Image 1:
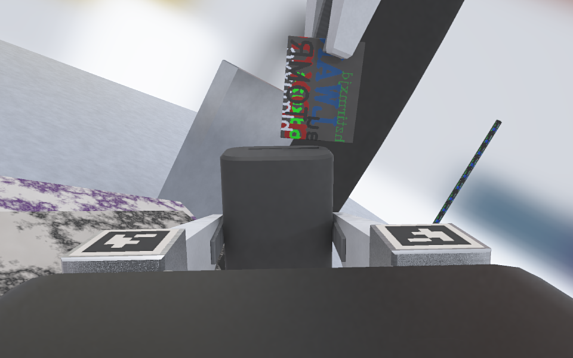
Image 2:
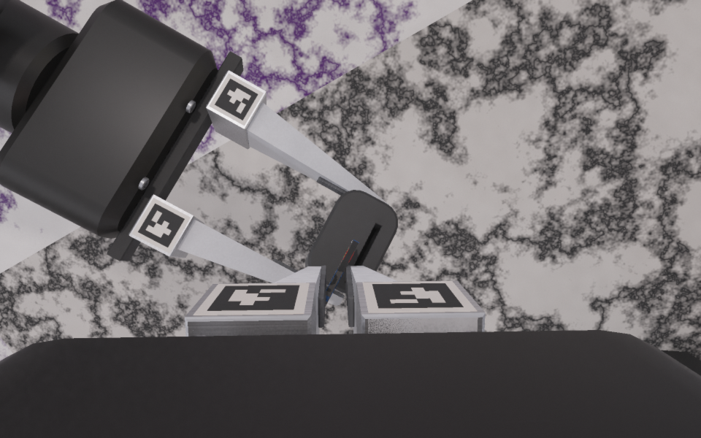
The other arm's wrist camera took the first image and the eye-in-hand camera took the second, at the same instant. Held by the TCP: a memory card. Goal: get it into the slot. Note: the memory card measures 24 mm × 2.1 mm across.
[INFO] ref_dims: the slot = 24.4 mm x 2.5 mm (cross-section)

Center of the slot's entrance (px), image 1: [283, 148]
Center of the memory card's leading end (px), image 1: [316, 140]
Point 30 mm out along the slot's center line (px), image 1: [282, 58]
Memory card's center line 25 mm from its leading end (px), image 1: [324, 62]
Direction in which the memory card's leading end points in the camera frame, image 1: [-0.08, 0.96, 0.28]
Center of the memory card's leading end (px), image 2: [338, 273]
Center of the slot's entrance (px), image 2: [363, 253]
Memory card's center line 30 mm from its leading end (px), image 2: [337, 277]
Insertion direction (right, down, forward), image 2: [-0.11, 0.12, 0.99]
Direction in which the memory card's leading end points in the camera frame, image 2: [-0.01, 0.07, 1.00]
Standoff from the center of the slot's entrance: 3 mm
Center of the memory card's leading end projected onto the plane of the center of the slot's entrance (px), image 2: [337, 273]
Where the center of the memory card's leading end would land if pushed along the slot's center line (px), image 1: [316, 150]
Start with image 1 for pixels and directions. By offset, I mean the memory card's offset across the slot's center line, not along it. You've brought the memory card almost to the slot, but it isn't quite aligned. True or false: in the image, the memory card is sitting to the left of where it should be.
False
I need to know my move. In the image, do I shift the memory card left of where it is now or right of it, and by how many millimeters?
Left of it, 11 mm
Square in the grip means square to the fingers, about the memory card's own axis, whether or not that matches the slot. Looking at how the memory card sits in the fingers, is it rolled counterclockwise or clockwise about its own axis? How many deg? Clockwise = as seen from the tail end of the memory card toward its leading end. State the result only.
Clockwise, 29°
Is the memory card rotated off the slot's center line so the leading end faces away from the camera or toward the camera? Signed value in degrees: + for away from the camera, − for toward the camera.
3
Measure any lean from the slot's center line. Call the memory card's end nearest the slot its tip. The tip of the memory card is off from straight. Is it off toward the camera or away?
away
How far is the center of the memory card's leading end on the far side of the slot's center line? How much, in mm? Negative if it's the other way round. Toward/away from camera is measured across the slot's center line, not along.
-5
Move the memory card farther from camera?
Yes
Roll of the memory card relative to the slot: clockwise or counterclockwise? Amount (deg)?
0°
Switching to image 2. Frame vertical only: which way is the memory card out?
Toward the bottom
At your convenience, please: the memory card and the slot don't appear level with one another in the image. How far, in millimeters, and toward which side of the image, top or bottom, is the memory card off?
Toward the bottom, 7 mm
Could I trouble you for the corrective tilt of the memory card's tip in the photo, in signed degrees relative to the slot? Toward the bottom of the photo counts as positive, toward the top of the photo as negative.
+3°
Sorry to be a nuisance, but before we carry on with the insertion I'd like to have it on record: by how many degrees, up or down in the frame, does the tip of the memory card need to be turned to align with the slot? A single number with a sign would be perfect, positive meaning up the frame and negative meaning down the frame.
-3°
